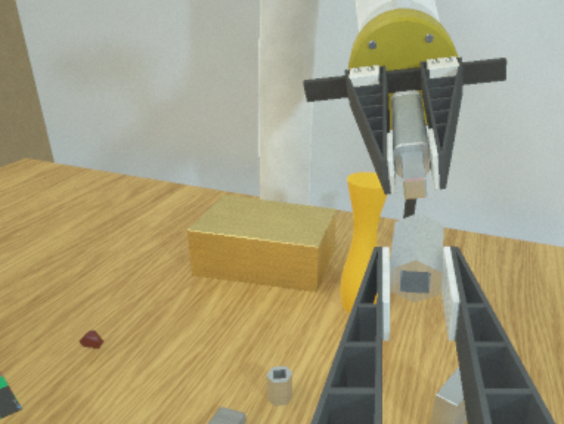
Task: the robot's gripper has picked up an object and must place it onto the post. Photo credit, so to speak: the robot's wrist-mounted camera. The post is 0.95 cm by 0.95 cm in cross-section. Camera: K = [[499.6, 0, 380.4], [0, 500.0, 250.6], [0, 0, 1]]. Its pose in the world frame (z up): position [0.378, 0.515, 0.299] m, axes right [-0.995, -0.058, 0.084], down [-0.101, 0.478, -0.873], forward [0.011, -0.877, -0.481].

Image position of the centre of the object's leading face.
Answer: (418, 233)
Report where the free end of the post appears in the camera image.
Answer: (415, 189)
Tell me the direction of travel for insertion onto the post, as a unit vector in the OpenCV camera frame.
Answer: [0.00, -0.60, 0.80]
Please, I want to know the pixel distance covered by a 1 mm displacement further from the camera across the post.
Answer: 2.1
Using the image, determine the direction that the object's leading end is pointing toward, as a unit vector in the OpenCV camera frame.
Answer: [0.11, -0.66, 0.74]
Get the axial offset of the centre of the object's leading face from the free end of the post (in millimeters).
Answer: 28.9
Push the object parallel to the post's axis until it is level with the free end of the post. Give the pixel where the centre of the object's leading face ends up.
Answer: (414, 193)
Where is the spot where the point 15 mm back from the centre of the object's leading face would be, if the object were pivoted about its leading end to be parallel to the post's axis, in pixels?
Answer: (421, 258)
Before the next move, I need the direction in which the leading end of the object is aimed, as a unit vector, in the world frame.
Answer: [-0.03, -0.97, 0.23]
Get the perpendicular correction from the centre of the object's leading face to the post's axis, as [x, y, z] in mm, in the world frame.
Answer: [0.0, 0.3, 1.9]
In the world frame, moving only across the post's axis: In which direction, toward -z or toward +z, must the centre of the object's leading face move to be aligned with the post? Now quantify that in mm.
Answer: 1.9 mm +z
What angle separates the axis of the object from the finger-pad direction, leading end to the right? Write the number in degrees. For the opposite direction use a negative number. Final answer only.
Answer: 6
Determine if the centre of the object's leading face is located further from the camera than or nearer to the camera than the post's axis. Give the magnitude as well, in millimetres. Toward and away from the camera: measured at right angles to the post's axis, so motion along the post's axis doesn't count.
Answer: 1.9 mm further
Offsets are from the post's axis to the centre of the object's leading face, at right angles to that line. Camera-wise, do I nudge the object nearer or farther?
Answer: nearer
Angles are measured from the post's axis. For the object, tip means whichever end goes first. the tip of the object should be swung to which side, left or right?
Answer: left
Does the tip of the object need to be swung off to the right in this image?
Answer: No.
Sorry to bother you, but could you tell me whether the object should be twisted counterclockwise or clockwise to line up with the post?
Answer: Counterclockwise
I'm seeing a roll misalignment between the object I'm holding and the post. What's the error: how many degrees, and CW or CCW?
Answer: 6° CW
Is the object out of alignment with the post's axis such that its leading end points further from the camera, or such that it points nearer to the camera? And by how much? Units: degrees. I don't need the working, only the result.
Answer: 5° nearer
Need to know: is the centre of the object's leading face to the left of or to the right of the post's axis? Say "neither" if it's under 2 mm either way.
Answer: neither
